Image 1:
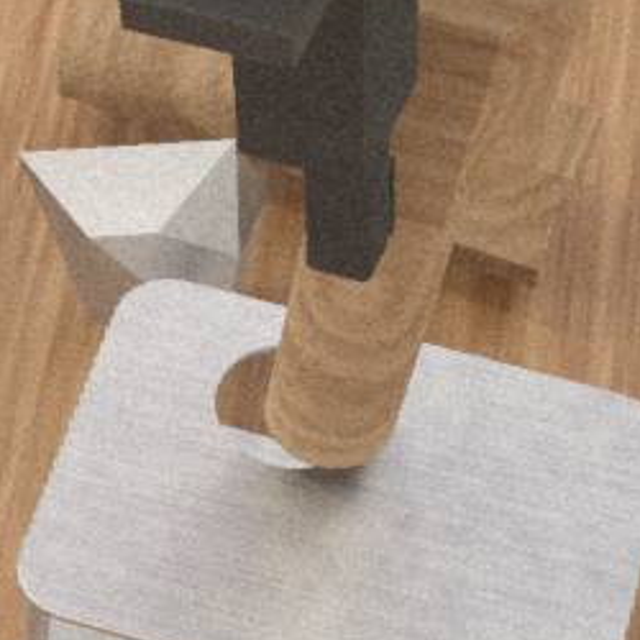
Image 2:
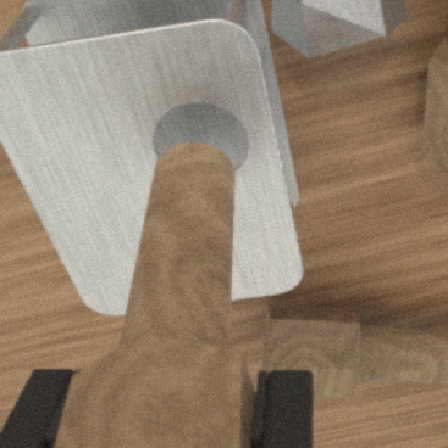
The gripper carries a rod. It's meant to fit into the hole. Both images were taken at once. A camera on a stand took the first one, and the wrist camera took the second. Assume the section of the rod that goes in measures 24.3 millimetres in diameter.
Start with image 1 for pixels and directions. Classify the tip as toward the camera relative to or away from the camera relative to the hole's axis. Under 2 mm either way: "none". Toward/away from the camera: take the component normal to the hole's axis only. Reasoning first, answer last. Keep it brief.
Image 1: tip at x=329, y=415, hole at x=290, y=405
Image 2: tip at x=194, y=175, hole at x=201, y=143
Let g be the gap along the axis, d the offset away from image 1's camera, and s the offset to the right in image 1
s ≈ 7.5 mm
In image 1 it looks -0.5 mm out along the axis: 0.6 g + 0.8 d - 0.01 s = -0.5
In image 2 it looks 9.7 mm out along the axis: 0.57 g - 0.35 d + 0.74 s = 9.7
Solving: g = 4.8 mm, d = -4.1 mm
=> toward
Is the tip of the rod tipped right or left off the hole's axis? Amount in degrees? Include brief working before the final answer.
Tip at x=329, y=415
50 mm back along its center line: x=378, y=234
If it were straight, that would be at x=372, y=237
The difference has a component of 6.2 px right
At about 6.07 px/mm, that's 6.2 / 6.07 = 1.0 mm
Its rear end leans asin(1.0 / 50) = 1° that way, so its tip points left
=> 1° left
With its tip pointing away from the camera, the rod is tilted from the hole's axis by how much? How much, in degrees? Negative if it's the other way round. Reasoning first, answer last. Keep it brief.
If it were straight, the rod would be seen about 37° from end-on
It's seen about 38° from end-on
Its rear end leans 38 - 37 = 1° away from the camera, so its tip points toward the camera
=> -1
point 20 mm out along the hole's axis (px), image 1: x=304, y=339
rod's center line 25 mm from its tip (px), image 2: x=188, y=231
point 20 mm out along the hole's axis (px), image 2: x=195, y=184
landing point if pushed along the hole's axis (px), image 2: x=196, y=165
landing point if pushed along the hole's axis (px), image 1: x=326, y=430
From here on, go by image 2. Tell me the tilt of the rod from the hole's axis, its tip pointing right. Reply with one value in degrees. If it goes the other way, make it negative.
-1
